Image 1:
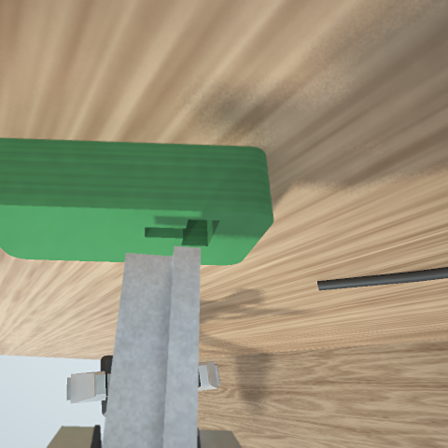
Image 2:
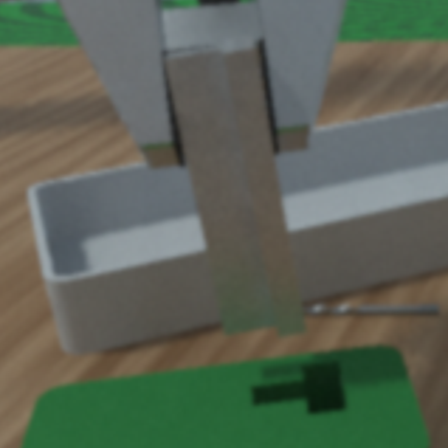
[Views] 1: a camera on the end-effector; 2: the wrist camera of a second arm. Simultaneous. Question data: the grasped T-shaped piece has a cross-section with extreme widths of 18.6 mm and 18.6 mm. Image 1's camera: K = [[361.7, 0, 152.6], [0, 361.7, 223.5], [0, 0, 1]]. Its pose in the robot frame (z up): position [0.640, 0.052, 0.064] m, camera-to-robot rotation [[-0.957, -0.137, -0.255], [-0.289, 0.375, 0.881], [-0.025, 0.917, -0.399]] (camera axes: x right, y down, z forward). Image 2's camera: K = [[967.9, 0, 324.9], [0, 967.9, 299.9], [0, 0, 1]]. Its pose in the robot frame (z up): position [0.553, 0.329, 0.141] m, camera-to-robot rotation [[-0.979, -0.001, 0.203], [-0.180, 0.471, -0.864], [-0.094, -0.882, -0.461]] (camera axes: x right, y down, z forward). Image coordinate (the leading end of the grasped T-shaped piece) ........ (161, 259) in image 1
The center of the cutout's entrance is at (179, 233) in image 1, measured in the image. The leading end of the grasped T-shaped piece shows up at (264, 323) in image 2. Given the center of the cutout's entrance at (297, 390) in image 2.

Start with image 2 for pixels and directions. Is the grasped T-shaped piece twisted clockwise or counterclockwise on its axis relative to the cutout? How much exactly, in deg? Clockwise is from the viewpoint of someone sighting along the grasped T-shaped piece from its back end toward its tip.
1.1 deg counterclockwise

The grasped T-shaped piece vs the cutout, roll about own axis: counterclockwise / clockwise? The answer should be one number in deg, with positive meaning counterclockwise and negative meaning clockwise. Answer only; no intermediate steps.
1.1

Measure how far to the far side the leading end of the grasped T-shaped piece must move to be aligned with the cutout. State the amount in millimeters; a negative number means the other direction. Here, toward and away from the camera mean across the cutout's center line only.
-11.2

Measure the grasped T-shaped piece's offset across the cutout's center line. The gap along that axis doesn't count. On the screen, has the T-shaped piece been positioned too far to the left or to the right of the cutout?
It has been positioned too far to the left.

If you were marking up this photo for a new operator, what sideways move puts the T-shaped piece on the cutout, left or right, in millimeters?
Right, 5.6 mm

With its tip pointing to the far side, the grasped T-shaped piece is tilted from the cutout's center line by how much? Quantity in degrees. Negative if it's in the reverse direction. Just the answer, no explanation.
-4.5

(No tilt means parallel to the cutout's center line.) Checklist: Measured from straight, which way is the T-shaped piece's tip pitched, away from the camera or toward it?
The tip is pitched 4.5° toward the camera.
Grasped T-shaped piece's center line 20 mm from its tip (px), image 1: (155, 336)
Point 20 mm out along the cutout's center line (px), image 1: (179, 298)
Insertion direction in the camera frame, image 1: [0.03, -0.92, 0.40]
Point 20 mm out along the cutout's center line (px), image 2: (287, 313)
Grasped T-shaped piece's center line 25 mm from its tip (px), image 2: (244, 222)
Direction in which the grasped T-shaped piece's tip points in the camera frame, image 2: [0.16, 0.91, 0.39]
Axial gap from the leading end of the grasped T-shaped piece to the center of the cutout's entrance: 12.3 mm
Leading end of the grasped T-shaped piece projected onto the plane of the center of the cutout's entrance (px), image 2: (270, 368)
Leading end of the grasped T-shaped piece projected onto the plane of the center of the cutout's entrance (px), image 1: (162, 217)

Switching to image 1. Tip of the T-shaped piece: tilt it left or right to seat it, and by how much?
Left by 2.9°

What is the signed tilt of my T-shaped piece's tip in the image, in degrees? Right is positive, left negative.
2.9°

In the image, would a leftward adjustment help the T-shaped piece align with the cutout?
No

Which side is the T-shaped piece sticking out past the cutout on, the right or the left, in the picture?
left
